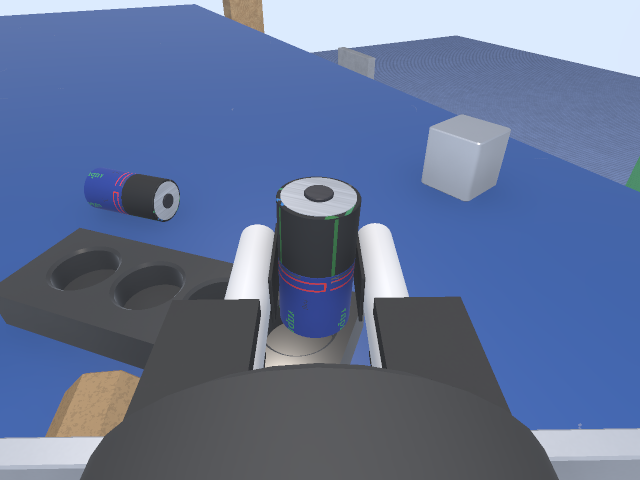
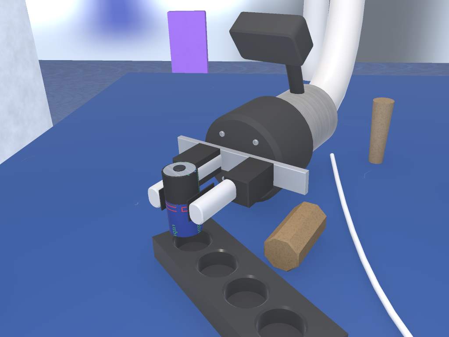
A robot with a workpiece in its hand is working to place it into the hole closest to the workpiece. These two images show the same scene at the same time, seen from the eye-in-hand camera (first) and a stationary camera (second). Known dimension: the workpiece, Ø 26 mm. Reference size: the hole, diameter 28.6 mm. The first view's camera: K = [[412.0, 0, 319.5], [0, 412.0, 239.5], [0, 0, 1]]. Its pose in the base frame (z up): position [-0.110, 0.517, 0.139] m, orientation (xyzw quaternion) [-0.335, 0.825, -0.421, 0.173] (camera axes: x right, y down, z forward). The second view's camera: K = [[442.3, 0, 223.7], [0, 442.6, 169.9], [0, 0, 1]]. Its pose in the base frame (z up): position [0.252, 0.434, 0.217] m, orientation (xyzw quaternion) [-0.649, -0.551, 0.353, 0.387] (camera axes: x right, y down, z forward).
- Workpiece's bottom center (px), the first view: (314, 311)
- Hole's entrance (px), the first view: (298, 323)
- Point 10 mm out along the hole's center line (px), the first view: (297, 304)
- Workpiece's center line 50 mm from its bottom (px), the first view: (318, 195)
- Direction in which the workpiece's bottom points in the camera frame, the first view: [-0.03, 0.81, 0.58]
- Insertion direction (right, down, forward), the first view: [0.00, 0.81, 0.59]
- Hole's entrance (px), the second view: (192, 238)
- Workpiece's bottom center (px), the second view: (186, 227)
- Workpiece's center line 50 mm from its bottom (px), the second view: (179, 168)
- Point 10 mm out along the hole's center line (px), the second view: (191, 227)
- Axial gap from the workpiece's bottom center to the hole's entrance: 7.1 mm
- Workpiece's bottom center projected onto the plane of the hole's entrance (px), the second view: (187, 235)
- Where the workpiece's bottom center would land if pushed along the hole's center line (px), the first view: (314, 324)
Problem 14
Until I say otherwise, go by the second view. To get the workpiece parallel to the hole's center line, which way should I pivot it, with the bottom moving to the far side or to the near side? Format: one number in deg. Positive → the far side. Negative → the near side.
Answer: 1
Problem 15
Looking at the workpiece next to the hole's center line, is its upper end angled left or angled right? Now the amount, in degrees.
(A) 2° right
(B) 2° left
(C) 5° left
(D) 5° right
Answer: B
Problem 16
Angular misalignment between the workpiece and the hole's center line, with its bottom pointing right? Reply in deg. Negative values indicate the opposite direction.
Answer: 2
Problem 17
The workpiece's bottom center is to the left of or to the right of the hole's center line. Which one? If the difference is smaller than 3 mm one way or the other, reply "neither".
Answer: Left
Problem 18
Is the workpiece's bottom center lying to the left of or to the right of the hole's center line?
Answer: Left
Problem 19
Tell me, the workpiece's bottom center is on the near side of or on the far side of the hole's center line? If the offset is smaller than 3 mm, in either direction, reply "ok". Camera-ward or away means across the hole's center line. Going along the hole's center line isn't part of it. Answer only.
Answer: Far side
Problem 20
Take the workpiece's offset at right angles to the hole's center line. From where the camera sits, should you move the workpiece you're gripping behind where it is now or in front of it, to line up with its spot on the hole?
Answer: In front
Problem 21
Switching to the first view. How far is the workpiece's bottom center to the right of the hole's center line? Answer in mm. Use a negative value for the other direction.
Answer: 6.4
